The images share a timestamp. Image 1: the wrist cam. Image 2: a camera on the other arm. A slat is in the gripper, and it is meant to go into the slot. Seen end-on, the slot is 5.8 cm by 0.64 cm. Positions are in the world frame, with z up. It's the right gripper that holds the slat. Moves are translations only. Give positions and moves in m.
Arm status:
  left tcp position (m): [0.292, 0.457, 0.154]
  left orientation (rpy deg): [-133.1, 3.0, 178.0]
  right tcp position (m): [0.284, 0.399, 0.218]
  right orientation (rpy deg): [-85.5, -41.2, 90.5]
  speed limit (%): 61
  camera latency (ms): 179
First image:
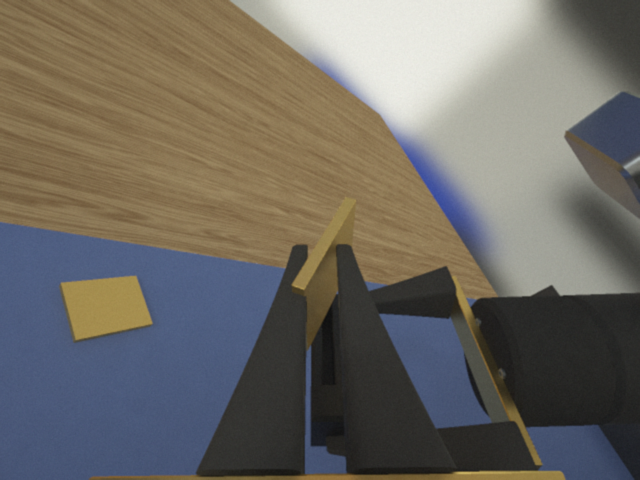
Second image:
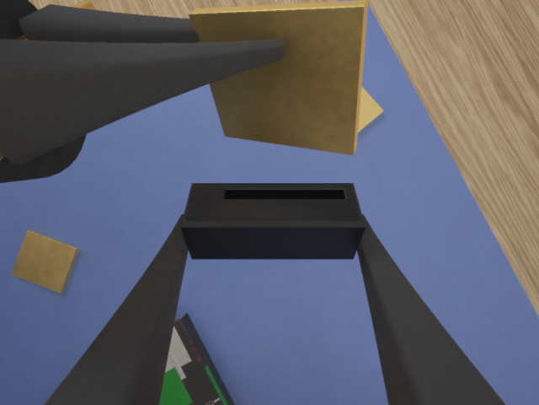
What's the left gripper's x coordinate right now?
0.292 m
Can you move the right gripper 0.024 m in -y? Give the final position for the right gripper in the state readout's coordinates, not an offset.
[0.284, 0.375, 0.218]
